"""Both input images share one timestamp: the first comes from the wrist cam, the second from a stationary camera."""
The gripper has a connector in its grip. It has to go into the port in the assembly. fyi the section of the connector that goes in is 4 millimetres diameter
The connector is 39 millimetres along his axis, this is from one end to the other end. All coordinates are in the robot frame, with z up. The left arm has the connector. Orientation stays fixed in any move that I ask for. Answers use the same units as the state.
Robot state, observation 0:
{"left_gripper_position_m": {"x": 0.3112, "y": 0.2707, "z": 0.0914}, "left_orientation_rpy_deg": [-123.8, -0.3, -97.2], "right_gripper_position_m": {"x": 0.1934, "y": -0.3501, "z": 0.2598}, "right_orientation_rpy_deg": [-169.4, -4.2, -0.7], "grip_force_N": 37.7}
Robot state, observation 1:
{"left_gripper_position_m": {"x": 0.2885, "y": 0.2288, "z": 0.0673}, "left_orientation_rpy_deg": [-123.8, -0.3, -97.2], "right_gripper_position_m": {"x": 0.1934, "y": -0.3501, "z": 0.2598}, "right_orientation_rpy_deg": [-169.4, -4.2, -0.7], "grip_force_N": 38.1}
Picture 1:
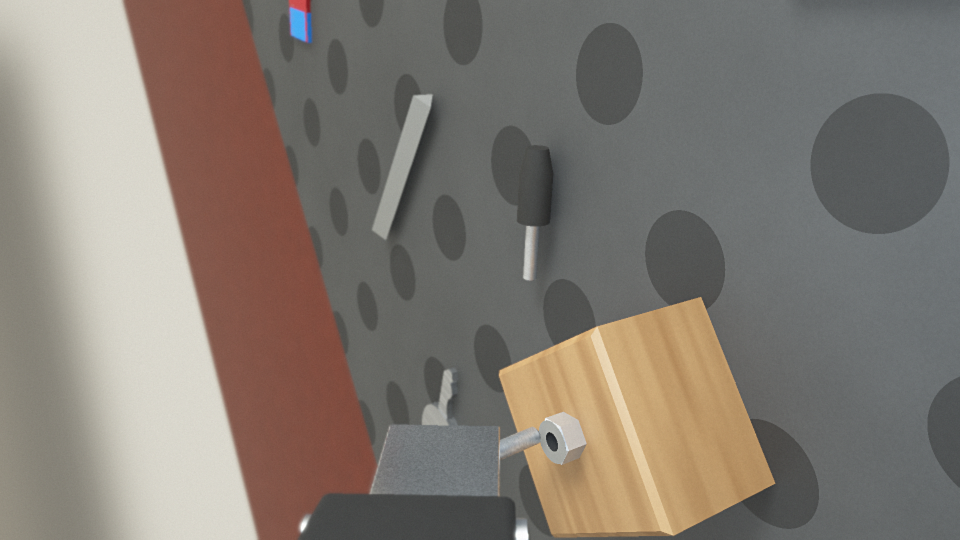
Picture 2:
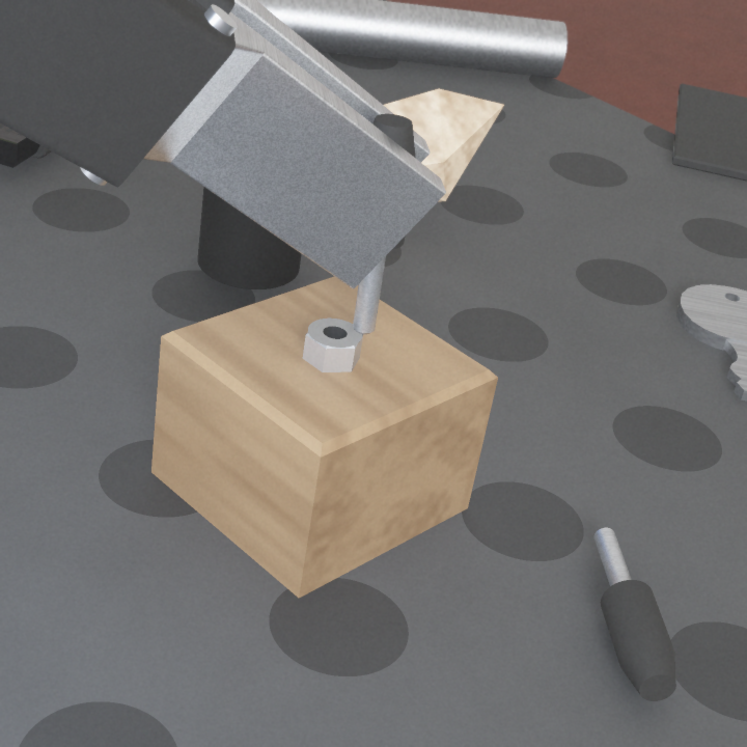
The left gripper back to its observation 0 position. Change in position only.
{"x": 0.0227, "y": 0.0419, "z": 0.0241}

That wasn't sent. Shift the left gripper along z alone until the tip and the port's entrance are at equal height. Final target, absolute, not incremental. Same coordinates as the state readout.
{"x": 0.2885, "y": 0.2288, "z": 0.0671}

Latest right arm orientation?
[-169.4, -4.2, -0.7]

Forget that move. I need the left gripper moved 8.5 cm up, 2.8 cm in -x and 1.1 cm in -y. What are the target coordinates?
{"x": 0.2605, "y": 0.2178, "z": 0.1523}
